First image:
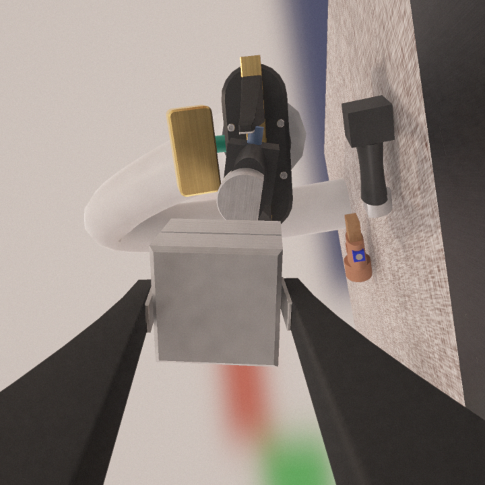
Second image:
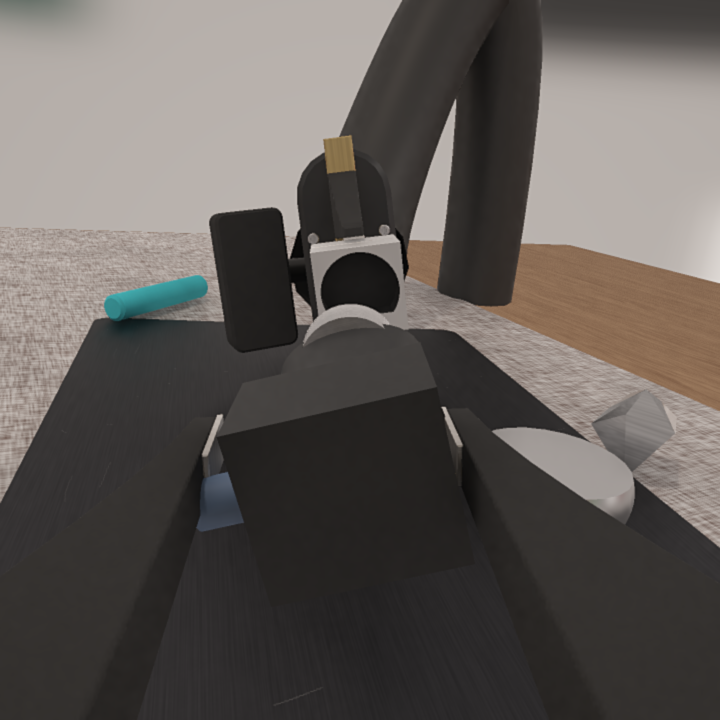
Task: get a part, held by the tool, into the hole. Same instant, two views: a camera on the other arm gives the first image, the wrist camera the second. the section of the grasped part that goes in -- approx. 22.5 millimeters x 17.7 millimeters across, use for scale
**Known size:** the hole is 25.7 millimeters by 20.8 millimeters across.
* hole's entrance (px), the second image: [360, 291]
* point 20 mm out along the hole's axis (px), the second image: [363, 304]
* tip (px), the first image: [244, 201]
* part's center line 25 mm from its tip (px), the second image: [350, 384]
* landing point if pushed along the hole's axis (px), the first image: [231, 251]
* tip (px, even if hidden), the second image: [350, 350]

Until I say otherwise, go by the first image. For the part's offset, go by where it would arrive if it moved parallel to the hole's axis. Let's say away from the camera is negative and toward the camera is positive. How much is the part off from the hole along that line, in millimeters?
+5.8 mm

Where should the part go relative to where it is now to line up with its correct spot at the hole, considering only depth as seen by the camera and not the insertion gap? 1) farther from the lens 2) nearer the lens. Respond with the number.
1

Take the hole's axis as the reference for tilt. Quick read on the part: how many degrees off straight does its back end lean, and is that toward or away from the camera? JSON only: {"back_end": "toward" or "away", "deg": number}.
{"back_end": "toward", "deg": 2}

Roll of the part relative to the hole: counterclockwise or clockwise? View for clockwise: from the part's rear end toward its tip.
counterclockwise
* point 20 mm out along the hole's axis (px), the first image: [231, 247]

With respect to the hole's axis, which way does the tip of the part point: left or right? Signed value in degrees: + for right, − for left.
+1
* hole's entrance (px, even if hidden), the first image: [225, 271]

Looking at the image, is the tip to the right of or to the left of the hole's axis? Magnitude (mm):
0.4 mm right
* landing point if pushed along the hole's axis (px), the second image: [343, 299]

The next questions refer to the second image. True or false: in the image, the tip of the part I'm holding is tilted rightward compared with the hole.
True

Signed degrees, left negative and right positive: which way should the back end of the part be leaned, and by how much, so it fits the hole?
+2°
